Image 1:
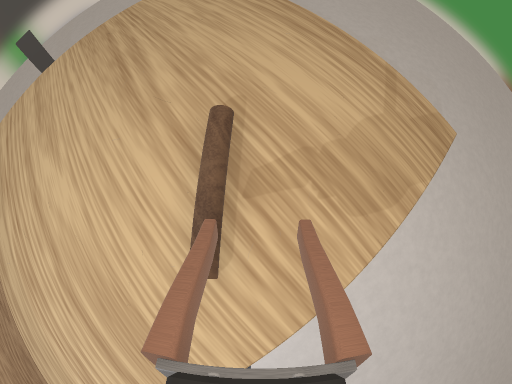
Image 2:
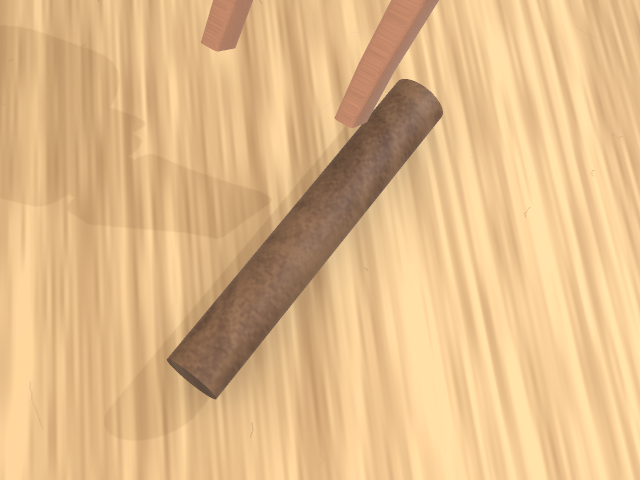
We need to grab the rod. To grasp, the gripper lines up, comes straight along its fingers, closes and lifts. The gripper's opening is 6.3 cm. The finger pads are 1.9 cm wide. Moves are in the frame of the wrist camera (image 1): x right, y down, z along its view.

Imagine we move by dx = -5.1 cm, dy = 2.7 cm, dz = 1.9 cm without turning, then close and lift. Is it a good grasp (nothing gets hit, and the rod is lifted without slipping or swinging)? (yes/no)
yes

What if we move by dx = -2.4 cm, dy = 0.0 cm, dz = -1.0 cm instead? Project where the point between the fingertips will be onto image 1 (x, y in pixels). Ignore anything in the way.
(225, 231)

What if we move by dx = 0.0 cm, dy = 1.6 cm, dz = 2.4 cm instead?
(257, 242)

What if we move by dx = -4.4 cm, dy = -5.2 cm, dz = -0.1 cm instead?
(201, 162)

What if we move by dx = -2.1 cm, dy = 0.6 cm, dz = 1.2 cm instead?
(232, 233)

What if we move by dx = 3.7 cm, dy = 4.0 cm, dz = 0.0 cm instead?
(302, 277)

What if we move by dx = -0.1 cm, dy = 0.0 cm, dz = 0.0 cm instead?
(255, 229)

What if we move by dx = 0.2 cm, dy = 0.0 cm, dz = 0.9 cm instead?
(259, 227)
